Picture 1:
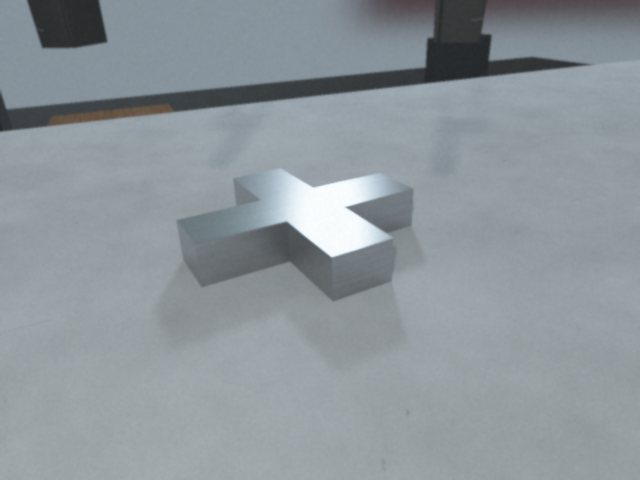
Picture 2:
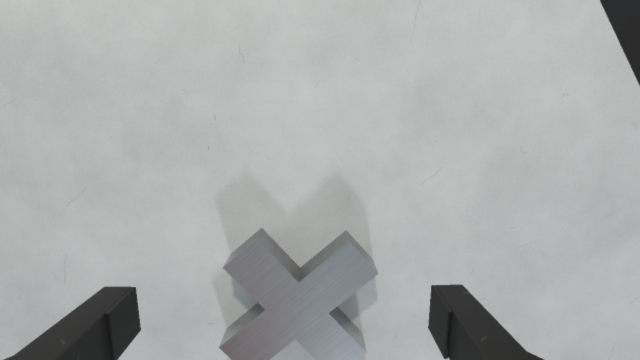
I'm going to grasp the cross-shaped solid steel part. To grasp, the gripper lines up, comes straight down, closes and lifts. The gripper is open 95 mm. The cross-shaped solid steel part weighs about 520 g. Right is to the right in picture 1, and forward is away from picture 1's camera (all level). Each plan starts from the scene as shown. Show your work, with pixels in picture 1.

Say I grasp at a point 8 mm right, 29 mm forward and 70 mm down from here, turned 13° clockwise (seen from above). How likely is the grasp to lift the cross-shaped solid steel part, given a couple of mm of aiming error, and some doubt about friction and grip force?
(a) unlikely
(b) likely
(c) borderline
Open fingertips: (196, 212) and (420, 251)
Their height above the table: 11 mm
Way in: clear.
The fingers overlap it by 6 mm from their tips.
Width at the pads: 72 mm
Once gripped, the pads press on it about 15° from head-on.
Weight: about 520 g
Center of mass: (302, 223), 14 mm horizontally from the middle of where it's gripped
The pads can hold that.
Answer: b

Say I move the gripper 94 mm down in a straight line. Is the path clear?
Path of the gripper's tip: (250, 42) to (276, 328)
Height above the table: 81 mm to -13 mm
After 82 mm, a finger hits the table at (132, 299).
Answer: No
